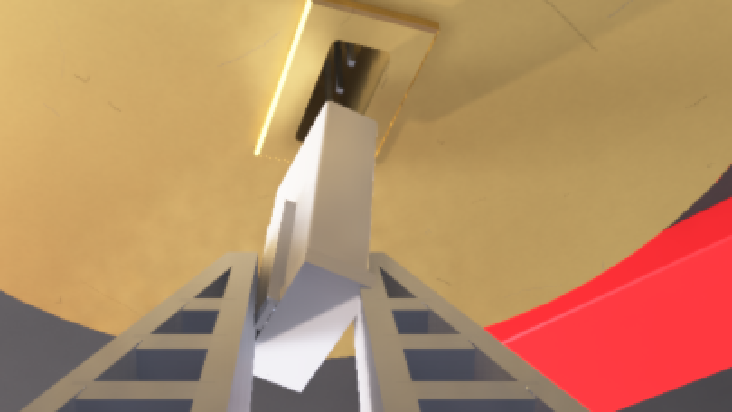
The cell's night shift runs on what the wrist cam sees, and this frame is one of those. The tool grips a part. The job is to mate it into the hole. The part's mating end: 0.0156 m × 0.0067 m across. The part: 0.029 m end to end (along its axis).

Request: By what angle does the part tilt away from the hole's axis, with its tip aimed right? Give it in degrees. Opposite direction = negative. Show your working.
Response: Tip at (325, 158)
20 mm back along its center line: (310, 267)
If it were straight, that would be at (331, 289)
The difference has a component of 18.5 px left
At about 9.28 px/mm, that's 18.5 / 9.28 = 2.0 mm
Its tail end leans asin(2.0 / 20) = 6° that way, so its tip points right
Final answer: +6
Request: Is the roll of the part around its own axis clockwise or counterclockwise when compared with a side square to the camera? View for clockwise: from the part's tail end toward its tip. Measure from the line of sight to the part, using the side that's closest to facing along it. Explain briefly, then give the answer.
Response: Across its tip, its midline runs from (300, 148) to (349, 169)
Square to the camera, that would run from (298, 155) to (352, 162)
So it's rolled about 19° clockwise
Final answer: clockwise
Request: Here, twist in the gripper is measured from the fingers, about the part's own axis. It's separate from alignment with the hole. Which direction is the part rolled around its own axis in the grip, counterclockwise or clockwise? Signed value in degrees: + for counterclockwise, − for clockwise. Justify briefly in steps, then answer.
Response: Across its tip, its midline runs from (300, 148) to (349, 169)
Square in the fingers, that would run from (298, 157) to (352, 160)
So it's rolled about 24° clockwise
Final answer: -24
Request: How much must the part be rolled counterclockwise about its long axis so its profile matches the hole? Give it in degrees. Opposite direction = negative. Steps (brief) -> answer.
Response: Across its tip, its midline runs from (300, 148) to (349, 169)
Matched to the hole, that would run from (299, 150) to (351, 167)
So it's rolled about 7° clockwise
Final answer: +7
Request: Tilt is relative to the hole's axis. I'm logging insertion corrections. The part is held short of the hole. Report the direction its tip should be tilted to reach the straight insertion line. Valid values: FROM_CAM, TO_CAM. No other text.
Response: TO_CAM
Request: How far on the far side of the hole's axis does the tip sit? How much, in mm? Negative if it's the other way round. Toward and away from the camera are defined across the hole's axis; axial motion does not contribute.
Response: +5.5
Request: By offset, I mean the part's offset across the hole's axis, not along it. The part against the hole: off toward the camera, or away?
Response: away
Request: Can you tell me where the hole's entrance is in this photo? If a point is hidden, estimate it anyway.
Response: (340, 98)
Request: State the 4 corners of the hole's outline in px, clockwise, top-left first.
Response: (333, 38), (392, 52), (347, 151), (293, 140)
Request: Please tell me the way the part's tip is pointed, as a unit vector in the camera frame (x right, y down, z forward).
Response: [0.09, -0.70, 0.71]
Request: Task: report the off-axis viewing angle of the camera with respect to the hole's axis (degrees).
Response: 41°
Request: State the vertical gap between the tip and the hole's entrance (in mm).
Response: 4.4 mm
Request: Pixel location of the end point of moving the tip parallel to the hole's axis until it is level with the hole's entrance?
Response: (324, 134)
